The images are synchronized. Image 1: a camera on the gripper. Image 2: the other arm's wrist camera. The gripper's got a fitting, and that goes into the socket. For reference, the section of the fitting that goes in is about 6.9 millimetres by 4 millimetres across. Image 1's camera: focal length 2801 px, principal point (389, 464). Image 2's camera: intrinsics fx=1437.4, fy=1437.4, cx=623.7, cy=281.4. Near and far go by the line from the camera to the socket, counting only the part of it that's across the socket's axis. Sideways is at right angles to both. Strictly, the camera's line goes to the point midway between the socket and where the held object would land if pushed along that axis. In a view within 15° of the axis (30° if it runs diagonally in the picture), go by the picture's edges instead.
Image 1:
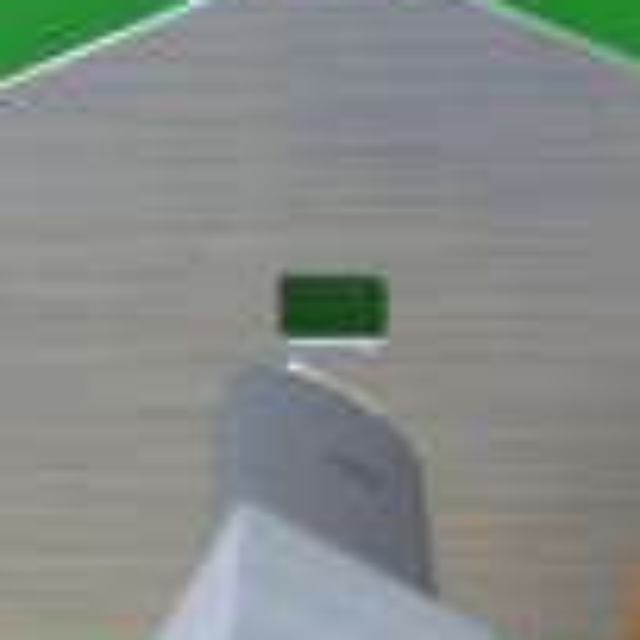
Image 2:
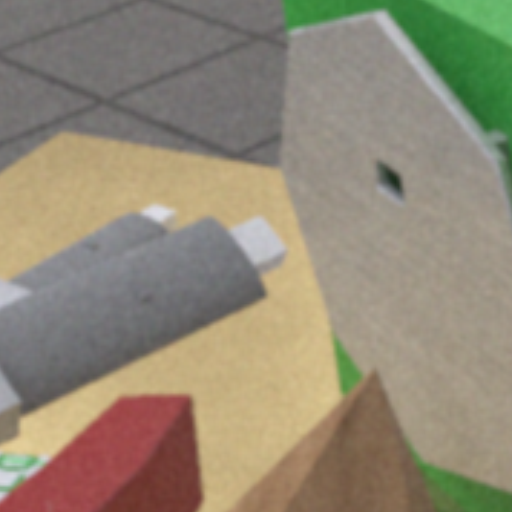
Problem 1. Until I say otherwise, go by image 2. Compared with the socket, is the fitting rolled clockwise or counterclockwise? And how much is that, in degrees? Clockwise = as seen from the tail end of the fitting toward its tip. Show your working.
Across its tip, its midline runs from (258, 222) to (286, 258)
Matched to the socket, that would run from (259, 232) to (286, 248)
So it's rolled about 31° clockwise
=> Clockwise, 31°
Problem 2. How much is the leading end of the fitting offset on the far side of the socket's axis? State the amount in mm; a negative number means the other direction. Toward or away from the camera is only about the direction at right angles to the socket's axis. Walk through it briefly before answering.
Image 2: tip at (272, 240), socket at (388, 181)
Image 1: tip at (321, 406), socket at (331, 309)
Let g be the gap along the axis, d the offset away from image 2's camera, and s the offset downward in image 2
s ≈ 2.3 mm
In image 2 it looks 18.6 mm out along the axis: 0.91 g + 0.41 d = 18.6
In image 1 it looks 6.3 mm out along the axis: 0.26 g + 0.81 d + 0.53 s = 6.3
Solving: g = 20.6 mm, d = -0.3 mm
=> -0.3
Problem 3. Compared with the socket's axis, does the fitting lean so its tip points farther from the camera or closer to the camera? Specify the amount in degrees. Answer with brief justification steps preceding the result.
If it were straight, the fitting would be seen about 71° from end-on
It's seen about 65° from end-on
Its tail end leans 71 - 65 = 6° closer to the camera, so its tip points farther from the camera
=> Farther, 6°
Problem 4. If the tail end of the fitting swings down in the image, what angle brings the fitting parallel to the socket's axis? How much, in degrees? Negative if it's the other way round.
-5
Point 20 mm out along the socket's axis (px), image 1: (298, 379)
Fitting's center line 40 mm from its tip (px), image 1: (324, 619)
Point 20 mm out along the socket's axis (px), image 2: (269, 224)
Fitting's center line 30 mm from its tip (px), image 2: (81, 328)
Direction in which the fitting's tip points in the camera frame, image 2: [0.70, -0.41, 0.59]
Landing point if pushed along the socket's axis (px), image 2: (395, 195)
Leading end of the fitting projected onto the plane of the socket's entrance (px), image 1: (353, 332)
